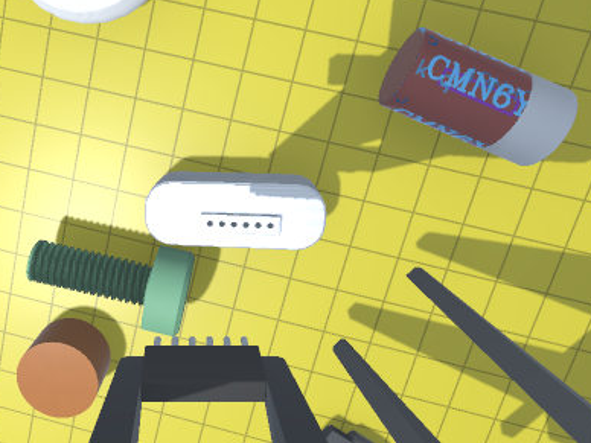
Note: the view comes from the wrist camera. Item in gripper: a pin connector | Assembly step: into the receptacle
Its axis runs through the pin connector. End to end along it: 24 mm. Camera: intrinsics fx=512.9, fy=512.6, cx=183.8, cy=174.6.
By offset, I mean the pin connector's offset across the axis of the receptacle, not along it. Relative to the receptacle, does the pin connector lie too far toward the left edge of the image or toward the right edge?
It lies too far toward the left edge.
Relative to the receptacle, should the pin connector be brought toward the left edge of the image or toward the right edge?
It should be brought toward the right edge.
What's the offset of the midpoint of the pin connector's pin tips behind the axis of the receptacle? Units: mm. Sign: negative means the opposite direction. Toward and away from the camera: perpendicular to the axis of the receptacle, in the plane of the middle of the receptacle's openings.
14.3
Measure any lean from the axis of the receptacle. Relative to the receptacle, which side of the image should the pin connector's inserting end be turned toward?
Right
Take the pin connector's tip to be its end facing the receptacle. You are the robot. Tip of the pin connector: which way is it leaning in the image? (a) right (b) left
b
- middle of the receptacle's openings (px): [239, 224]
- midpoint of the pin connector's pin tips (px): [200, 339]
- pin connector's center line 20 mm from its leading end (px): [203, 383]
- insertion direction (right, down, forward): [0.11, -0.20, 0.97]
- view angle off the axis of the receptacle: 17°
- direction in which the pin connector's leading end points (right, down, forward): [0.00, -0.26, 0.97]
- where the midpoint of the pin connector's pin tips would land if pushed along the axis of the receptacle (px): [214, 254]
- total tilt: 7°
